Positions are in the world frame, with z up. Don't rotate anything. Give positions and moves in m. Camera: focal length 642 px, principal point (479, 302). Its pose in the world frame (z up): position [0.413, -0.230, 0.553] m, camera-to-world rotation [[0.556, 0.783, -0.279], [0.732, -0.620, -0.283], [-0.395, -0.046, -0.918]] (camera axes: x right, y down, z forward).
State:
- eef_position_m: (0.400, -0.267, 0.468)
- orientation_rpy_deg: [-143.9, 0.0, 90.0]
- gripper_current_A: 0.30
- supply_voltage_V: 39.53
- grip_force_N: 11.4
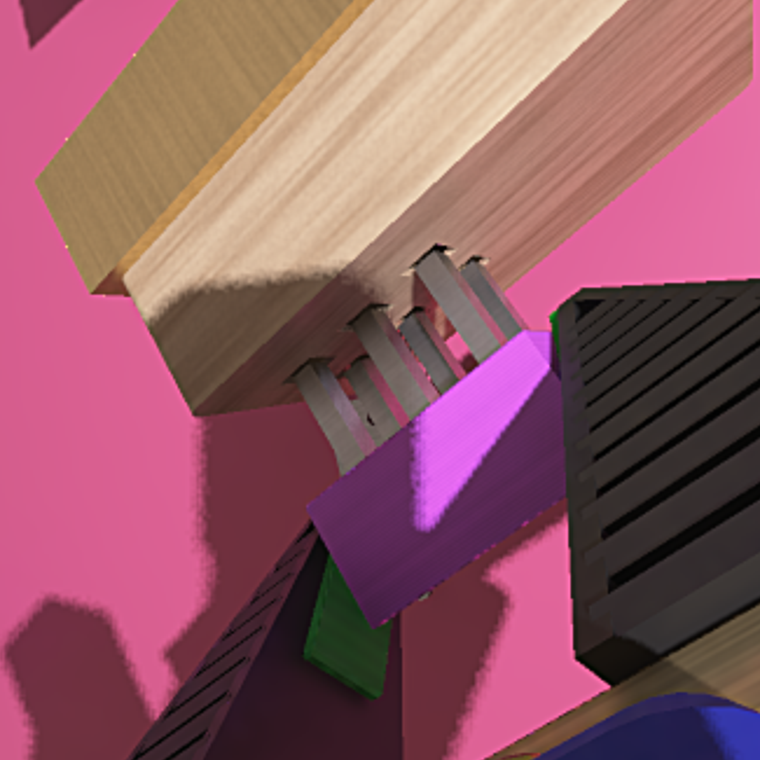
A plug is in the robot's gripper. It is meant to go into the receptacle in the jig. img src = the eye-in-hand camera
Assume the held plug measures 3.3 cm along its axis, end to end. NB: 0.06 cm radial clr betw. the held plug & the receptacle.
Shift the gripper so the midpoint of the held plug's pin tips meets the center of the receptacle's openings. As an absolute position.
(0.400, -0.267, 0.468)
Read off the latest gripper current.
0.30 A
